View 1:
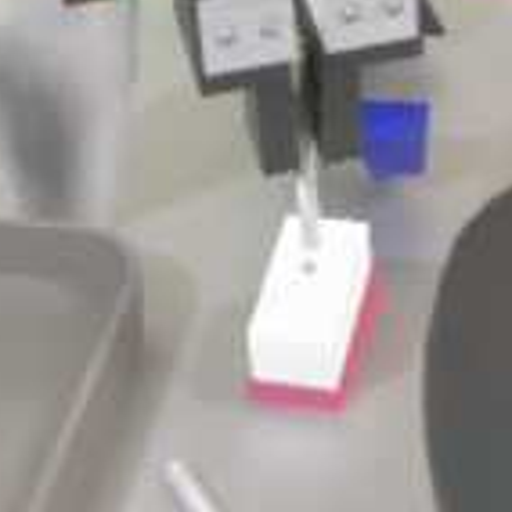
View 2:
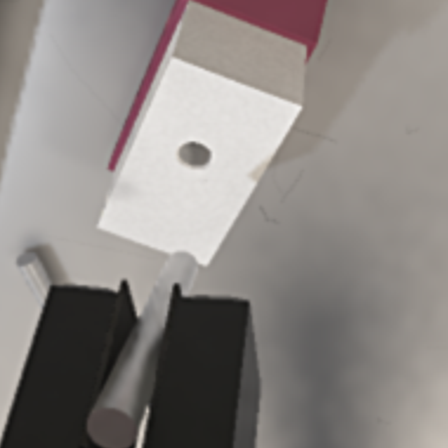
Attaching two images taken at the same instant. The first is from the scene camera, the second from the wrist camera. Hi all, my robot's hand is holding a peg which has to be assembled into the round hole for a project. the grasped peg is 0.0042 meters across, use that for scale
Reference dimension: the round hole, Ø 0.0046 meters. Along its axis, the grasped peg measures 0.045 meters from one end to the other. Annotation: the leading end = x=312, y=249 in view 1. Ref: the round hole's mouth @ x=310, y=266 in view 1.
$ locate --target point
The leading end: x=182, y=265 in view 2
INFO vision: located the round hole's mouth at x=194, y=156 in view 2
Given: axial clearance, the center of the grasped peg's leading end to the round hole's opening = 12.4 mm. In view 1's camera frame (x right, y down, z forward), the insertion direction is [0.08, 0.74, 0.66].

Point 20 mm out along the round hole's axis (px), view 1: x=304, y=194
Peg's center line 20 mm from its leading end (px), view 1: x=302, y=151
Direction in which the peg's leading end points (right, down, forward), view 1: [0.11, 0.98, 0.16]
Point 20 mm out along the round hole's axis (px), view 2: x=170, y=270
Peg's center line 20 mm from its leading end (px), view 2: x=158, y=321
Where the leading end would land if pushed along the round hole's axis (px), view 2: x=195, y=198
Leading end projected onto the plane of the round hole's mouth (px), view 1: x=315, y=293

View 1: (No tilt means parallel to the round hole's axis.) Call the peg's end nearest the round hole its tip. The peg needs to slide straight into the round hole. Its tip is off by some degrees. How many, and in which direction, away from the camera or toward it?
32 degrees, toward the camera.

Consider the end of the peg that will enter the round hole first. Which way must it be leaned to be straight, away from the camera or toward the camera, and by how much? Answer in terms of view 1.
Away from the camera, 32°

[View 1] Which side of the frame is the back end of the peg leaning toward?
Left

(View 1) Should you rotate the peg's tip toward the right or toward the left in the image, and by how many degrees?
Toward the left, 2°

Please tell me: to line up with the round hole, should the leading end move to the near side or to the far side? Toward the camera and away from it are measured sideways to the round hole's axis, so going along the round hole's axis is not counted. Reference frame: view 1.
Far side
